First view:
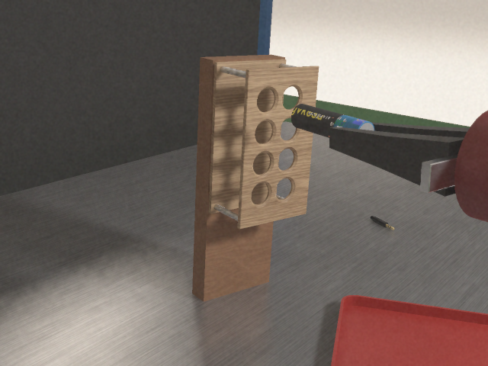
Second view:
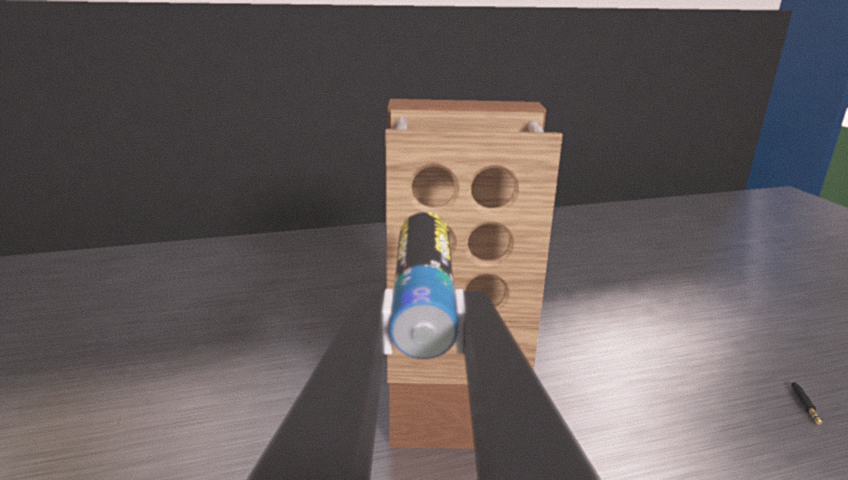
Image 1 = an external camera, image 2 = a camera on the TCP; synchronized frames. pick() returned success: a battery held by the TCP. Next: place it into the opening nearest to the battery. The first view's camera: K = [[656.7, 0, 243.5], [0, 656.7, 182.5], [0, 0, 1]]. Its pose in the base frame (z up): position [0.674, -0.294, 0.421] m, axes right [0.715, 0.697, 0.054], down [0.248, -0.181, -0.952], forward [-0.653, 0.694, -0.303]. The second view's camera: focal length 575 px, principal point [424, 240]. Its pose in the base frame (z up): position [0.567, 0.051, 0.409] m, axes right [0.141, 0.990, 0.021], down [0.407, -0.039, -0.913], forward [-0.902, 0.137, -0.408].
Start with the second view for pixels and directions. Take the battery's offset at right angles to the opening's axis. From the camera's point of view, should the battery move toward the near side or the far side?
Toward the near side.
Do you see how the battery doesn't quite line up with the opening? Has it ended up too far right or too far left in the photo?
It's ended up too far left.
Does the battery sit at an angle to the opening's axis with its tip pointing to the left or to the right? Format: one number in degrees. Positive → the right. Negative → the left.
0
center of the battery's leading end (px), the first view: [300, 115]
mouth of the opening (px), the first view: [267, 100]
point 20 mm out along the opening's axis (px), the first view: [284, 105]
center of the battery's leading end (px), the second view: [424, 234]
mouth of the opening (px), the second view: [433, 188]
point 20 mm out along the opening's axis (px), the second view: [434, 205]
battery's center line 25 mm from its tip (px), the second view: [424, 264]
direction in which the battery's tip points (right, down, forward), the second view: [0.00, -0.41, 0.91]
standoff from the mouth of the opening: 43 mm
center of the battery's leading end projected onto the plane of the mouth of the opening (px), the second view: [424, 195]
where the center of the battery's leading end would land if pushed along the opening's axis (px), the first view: [263, 105]
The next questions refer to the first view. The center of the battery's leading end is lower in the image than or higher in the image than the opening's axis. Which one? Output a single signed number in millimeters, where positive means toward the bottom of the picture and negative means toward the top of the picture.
4
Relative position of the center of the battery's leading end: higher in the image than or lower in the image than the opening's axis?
lower
